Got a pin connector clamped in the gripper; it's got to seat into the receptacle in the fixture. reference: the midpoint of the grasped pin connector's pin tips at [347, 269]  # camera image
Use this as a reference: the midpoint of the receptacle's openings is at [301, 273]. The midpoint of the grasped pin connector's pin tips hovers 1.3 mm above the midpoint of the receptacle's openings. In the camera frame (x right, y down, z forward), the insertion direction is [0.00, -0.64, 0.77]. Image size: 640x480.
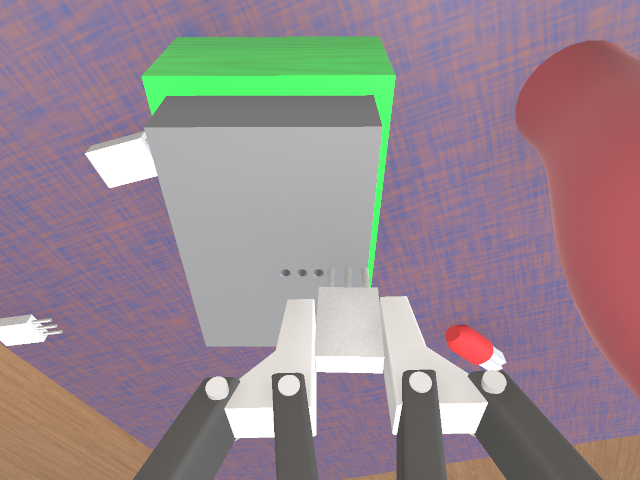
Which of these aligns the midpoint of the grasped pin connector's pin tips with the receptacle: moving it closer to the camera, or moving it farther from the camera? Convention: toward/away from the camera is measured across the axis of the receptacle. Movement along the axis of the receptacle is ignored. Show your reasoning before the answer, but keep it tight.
Tip at [347, 269], receptacle at [301, 273]
Gap along the axis ≈ 1.3 mm
Pushed straight in, it lands at [347, 266]
Its miss has a component of 6.1 px closer to the camera
Scale that way ≈ 2.35 px/mm
Offset = 6.1 / 2.35 = 2.6 mm
=> farther
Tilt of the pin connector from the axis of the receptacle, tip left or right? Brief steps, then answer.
Tip at [347, 269]
30 mm back along its center line: [348, 351]
If it were straight, that would be at [355, 354]
The difference has a component of 6.4 px left
At about 4.09 px/mm, that's 6.4 / 4.09 = 1.6 mm
Its tail end leans asin(1.6 / 30) = 3° that way, so its tip points right
=> right
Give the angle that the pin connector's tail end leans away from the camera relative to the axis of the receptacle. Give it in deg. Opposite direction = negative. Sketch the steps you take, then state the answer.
If it were straight, the pin connector would be seen about 45° from end-on
It's seen about 41° from end-on
Its tail end leans 45 - 41 = 4° closer to the camera, so its tip points farther from the camera
=> -4
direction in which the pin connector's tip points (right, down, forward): [0.05, -0.60, 0.80]
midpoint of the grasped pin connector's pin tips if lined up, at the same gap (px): [301, 276]
